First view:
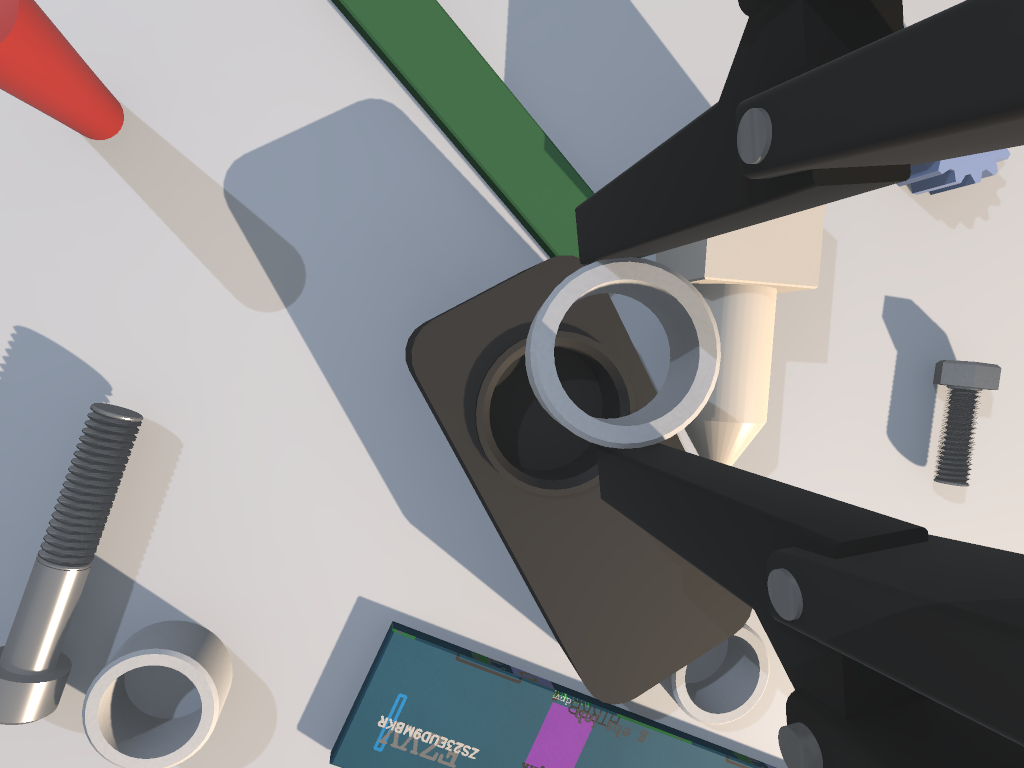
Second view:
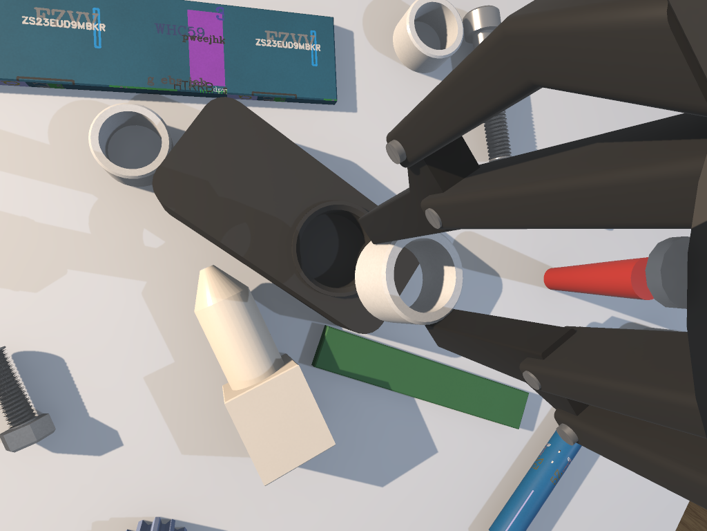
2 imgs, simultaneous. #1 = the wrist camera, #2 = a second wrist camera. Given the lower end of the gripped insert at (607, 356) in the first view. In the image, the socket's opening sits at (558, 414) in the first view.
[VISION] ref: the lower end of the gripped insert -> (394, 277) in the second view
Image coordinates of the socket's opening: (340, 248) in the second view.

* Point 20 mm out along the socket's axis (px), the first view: (582, 423)
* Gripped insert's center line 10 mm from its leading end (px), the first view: (617, 354)
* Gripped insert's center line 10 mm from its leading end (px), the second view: (410, 276)
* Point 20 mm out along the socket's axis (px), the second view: (353, 245)
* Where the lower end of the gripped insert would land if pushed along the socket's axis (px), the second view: (359, 278)
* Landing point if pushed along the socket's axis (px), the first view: (552, 352)
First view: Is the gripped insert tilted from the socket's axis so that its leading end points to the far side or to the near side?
Far side
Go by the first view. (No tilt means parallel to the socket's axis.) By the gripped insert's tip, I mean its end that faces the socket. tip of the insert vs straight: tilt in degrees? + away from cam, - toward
+10.2°
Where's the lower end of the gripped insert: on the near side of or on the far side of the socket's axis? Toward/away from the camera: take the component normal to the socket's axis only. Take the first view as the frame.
Near side
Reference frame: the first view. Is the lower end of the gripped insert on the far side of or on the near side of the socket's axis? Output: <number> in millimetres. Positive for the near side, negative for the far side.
5
